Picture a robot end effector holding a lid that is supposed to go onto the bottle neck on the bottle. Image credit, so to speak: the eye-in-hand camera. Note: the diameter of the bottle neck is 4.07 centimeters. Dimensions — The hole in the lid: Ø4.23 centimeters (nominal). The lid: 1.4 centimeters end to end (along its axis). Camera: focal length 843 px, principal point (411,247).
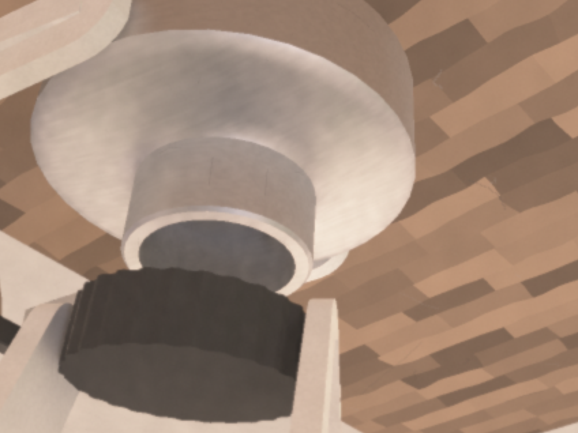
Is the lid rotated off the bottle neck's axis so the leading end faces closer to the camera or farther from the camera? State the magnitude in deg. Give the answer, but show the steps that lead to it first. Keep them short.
Leading end at (199,319)
10 mm back along its center line: (190,368)
If it were straight, that would be at (193,366)
The difference has a component of 2.3 px farther from the camera
At about 2.21 px/mm, that's 2.3 / 2.21 = 1.0 mm
Its tail end leans asin(1.0 / 10) = 6° that way, so its leading end points closer to the camera
Answer: 6° closer

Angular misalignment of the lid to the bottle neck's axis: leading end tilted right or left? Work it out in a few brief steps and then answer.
Leading end at (199,319)
10 mm back along its center line: (190,368)
If it were straight, that would be at (193,366)
The difference has a component of 2.6 px left
At about 5.42 px/mm, that's 2.6 / 5.42 = 0.5 mm
Its tail end leans asin(0.5 / 10) = 3° that way, so its leading end points right
Answer: Right

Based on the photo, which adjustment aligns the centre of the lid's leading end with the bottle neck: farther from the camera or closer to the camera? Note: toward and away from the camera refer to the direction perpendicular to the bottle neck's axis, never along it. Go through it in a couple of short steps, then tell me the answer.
Leading end at (199,319), bottle neck at (218,263)
Gap along the axis ≈ 18.3 mm
Pushed straight on, it lands at (209,242)
Its miss has a component of 20.5 px closer to the camera
Scale that way ≈ 2.5 px/mm
Offset = 20.5 / 2.5 = 8.2 mm
Answer: Farther
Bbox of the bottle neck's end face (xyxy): [124, 211, 308, 307]
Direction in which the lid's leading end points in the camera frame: [0.05, -0.88, 0.47]
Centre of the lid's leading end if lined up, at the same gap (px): (208,339)
